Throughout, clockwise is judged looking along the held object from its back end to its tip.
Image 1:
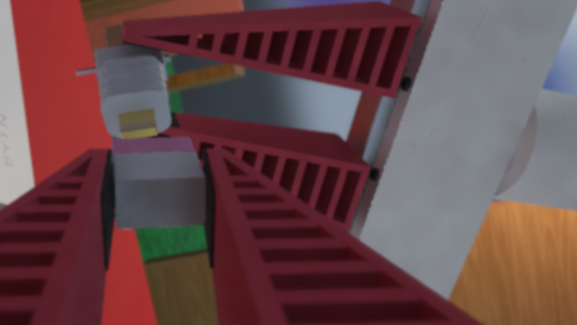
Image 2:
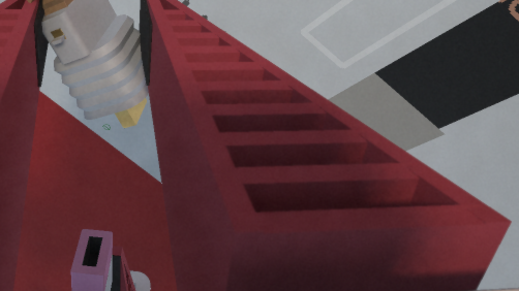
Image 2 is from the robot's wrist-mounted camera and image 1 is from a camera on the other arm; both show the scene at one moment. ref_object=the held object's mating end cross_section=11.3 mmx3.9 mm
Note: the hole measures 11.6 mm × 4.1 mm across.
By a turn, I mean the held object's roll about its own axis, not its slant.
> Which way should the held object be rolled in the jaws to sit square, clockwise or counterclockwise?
Counterclockwise
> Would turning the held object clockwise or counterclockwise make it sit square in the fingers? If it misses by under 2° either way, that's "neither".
Counterclockwise
